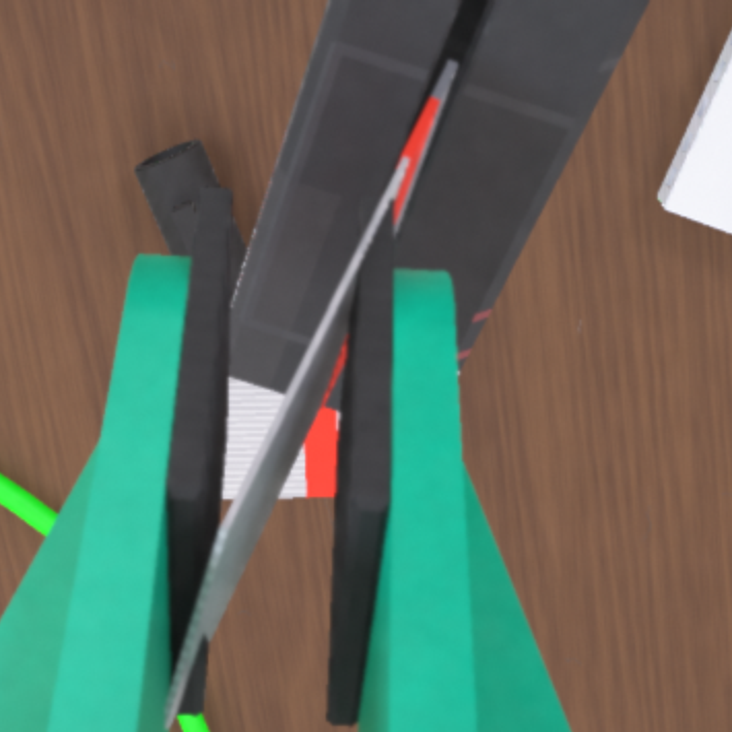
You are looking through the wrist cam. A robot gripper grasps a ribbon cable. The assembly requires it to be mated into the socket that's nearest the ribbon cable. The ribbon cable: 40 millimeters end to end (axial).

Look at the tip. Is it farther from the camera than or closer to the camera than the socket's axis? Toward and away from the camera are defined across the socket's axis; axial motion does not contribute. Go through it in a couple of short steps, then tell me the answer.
Tip at [404, 199], socket at [433, 112]
Gap along the axis ≈ 1.6 mm
Pushed straight in, it lands at [407, 183]
Its miss has a component of 74.4 px farther from the camera
Scale that way ≈ 11.71 px/mm
Offset = 74.4 / 11.71 = 6.4 mm
Answer: Farther
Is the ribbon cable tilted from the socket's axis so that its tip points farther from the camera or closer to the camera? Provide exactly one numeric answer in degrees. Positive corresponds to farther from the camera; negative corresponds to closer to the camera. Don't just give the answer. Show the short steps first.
If it were straight, the ribbon cable would be seen about 42° from end-on
It's seen about 42° from end-on
Its back end leans 42 - 42 = 0°
Answer: 0
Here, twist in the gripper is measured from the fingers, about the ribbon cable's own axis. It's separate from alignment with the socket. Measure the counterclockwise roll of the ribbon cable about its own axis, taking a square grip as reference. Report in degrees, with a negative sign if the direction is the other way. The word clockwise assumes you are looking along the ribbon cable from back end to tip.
-10
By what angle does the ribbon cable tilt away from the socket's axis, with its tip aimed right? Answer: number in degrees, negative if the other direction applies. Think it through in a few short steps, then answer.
Tip at [404, 199]
30 mm back along its center line: [250, 518]
If it were straight, that would be at [326, 543]
The difference has a component of 80.2 px left
At about 17.38 px/mm, that's 80.2 / 17.38 = 4.6 mm
Its back end leans asin(4.6 / 30) = 9° that way, so its tip points right
Answer: 9
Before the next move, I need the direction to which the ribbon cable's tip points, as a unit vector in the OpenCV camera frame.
[0.36, -0.72, 0.59]
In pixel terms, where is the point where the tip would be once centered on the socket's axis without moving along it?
[429, 128]
